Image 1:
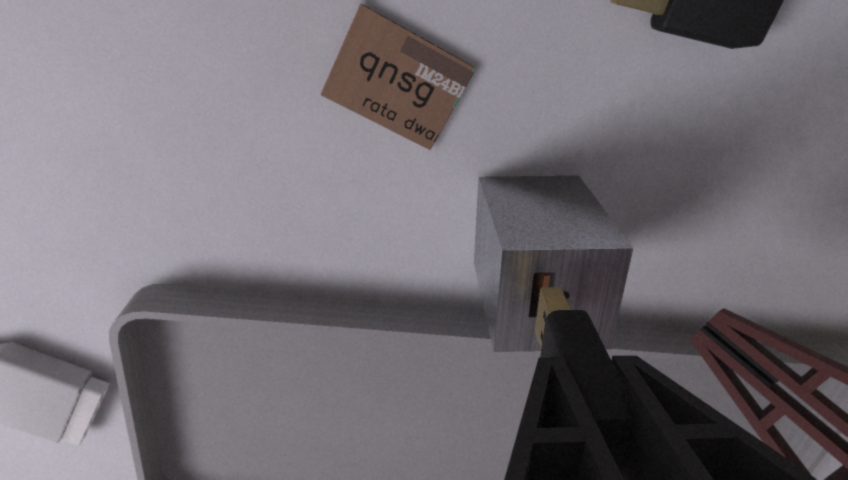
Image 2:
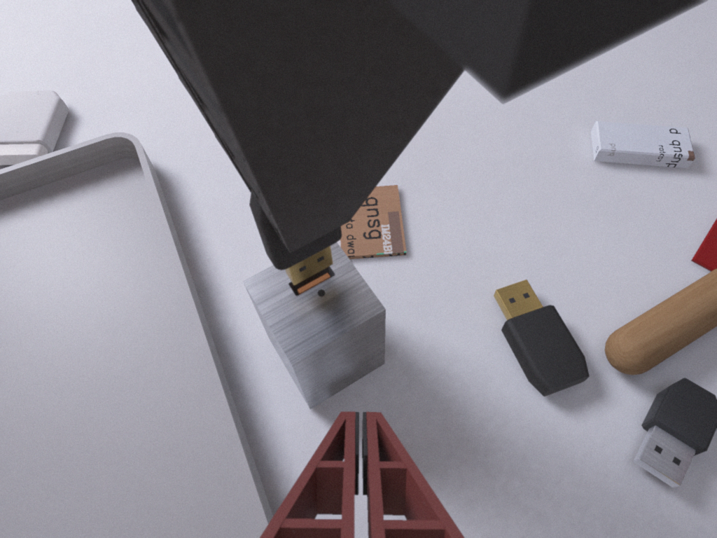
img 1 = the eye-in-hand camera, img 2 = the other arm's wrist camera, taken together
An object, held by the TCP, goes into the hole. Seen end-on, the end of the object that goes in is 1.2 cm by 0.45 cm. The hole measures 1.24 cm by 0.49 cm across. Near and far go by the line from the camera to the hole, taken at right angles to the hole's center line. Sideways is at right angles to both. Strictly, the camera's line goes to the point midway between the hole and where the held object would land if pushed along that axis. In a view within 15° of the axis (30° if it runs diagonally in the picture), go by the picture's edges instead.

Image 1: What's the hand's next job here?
It's lined up and straight, so push it straight in.
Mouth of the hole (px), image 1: (541, 295)
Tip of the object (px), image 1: (547, 309)
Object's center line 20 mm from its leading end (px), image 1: (572, 374)
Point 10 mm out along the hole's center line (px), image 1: (552, 323)
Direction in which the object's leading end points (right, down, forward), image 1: [-0.03, -0.50, 0.87]
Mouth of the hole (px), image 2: (311, 279)
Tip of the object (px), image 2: (309, 268)
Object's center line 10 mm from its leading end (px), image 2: (305, 248)
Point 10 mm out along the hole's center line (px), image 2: (307, 260)
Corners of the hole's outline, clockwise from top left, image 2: (287, 283), (326, 262), (335, 274), (296, 296)
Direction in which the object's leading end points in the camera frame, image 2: [0.03, 0.50, 0.86]
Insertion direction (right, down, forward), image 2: [0.04, 0.50, 0.86]
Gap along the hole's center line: 5.5 mm
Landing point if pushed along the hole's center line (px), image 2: (312, 278)
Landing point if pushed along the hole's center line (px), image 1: (541, 295)
